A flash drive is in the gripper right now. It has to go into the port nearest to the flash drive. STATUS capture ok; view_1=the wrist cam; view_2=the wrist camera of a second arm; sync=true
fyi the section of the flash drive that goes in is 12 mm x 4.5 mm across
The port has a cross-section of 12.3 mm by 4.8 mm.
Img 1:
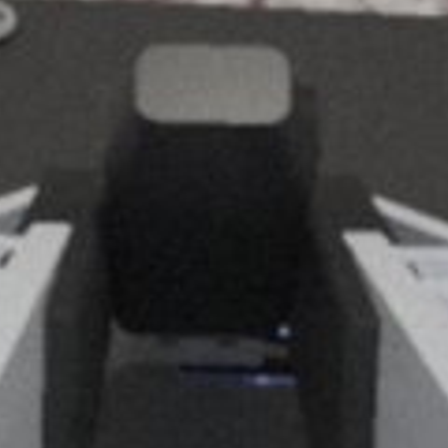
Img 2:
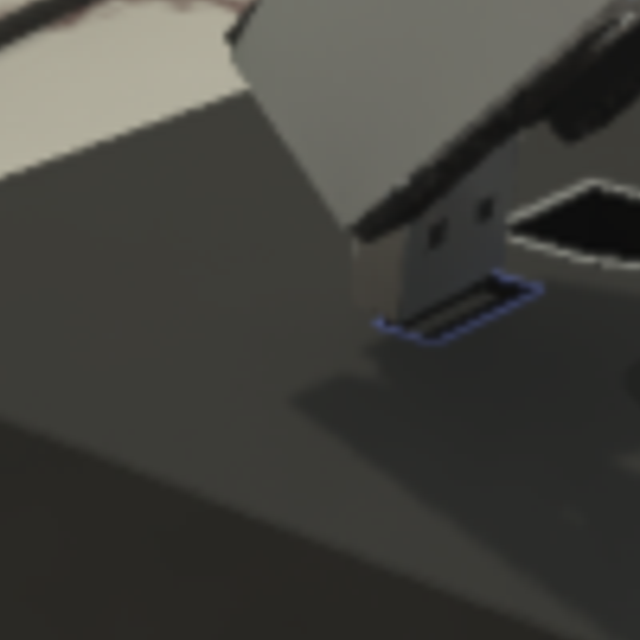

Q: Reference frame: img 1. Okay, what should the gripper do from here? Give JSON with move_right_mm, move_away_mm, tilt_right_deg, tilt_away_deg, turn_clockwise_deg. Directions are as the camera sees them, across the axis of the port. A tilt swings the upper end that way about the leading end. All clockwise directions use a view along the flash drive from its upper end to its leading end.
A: {"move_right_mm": 4.6, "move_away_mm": 1.3, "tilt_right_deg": 1, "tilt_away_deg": 8, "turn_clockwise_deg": 0}
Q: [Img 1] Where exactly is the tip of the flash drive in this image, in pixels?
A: (196, 341)
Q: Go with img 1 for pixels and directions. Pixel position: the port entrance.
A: (243, 353)
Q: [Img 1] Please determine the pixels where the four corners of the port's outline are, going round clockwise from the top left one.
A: (180, 328), (306, 334), (308, 378), (179, 373)
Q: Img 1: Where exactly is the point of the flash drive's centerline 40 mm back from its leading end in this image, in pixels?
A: (209, 138)
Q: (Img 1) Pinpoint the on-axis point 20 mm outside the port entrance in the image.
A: (264, 243)
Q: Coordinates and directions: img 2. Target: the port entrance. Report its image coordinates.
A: (460, 306)
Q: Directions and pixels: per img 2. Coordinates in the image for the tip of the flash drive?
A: (427, 285)
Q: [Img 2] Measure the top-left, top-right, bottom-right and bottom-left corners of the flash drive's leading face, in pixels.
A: (346, 302), (455, 246), (505, 269), (397, 327)
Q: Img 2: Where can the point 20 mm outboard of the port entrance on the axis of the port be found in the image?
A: (466, 27)
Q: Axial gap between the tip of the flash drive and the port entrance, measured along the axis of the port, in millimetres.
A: 3.2 mm
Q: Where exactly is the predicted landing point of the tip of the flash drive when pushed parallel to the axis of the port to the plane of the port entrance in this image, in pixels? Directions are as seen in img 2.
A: (426, 329)
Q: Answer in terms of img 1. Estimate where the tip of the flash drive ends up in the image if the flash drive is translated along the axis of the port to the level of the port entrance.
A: (194, 357)
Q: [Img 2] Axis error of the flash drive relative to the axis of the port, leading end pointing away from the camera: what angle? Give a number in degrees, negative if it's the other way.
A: 6
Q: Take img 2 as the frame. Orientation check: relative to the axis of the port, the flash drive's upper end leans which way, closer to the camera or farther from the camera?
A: Closer
